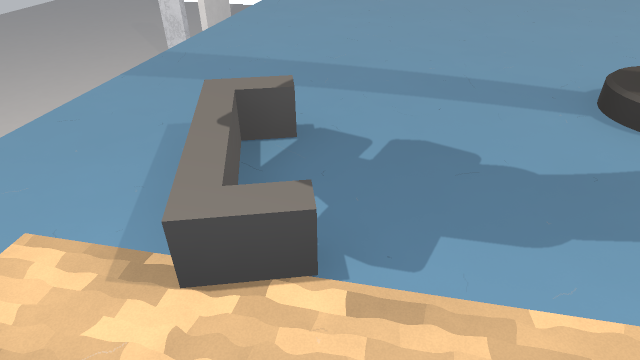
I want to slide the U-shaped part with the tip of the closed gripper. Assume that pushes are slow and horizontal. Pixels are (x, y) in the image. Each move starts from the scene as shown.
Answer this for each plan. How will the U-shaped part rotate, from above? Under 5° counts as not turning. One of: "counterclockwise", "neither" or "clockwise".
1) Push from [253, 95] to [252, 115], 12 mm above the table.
neither
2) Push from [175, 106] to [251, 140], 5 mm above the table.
clockwise
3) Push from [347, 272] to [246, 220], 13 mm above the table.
clockwise
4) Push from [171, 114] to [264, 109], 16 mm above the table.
clockwise
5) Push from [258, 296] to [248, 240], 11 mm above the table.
neither
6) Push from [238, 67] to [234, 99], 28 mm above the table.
neither
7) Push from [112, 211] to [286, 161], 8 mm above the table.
counterclockwise
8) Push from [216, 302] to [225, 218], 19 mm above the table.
neither
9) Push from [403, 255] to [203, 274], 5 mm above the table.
clockwise
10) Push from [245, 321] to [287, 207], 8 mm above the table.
counterclockwise
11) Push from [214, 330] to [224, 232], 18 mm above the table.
neither
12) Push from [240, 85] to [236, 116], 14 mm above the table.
neither
